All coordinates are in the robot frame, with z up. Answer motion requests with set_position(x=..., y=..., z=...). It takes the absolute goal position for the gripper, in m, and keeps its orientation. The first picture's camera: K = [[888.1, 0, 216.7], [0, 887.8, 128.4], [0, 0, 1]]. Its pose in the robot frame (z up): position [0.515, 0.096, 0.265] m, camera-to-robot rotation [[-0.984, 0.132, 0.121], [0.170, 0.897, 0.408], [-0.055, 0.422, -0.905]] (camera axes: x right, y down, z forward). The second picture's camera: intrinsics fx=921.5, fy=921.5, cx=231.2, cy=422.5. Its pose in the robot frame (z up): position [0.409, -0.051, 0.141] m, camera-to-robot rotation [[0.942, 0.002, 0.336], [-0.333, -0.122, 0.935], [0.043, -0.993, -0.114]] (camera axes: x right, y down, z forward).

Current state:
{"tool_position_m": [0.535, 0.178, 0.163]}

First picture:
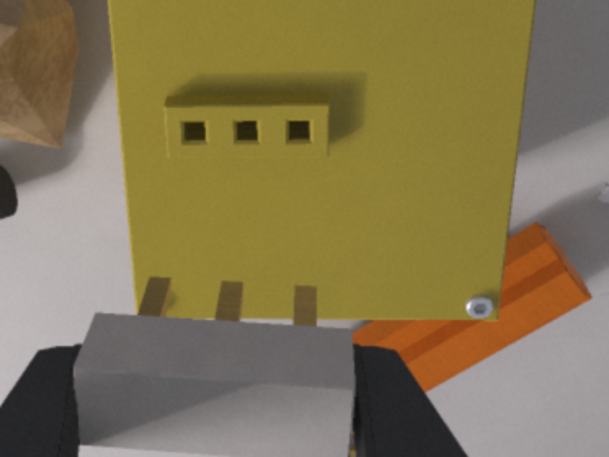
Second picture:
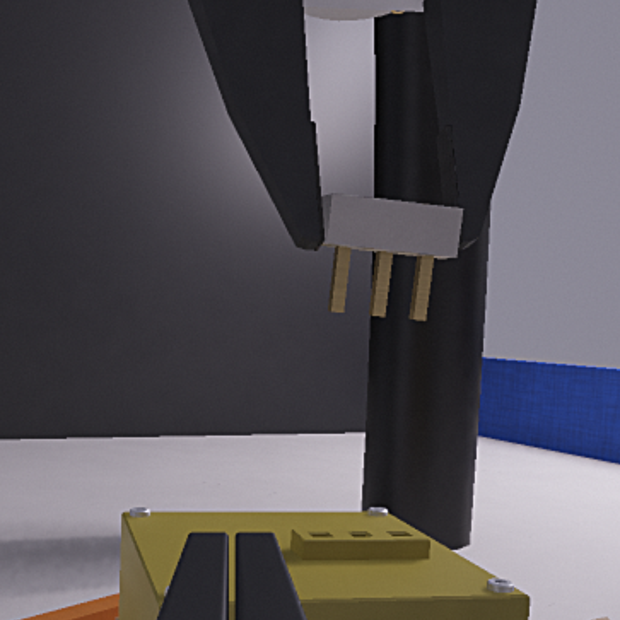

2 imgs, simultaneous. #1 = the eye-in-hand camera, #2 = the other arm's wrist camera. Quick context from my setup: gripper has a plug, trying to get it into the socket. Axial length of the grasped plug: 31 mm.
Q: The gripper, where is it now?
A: [0.535, 0.178, 0.163]
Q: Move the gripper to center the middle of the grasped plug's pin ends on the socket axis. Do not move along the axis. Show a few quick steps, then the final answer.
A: Now at [0.535, 0.178, 0.163]
Move by [-0.001, 0.001, 0.000]
x: 0.535 - 0.001 = 0.534
y: 0.178 + 0.001 = 0.179
z: 0.163 + 0.000 = 0.163
Answer: set_position(x=0.534, y=0.179, z=0.163)
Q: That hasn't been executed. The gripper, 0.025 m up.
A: set_position(x=0.535, y=0.178, z=0.188)
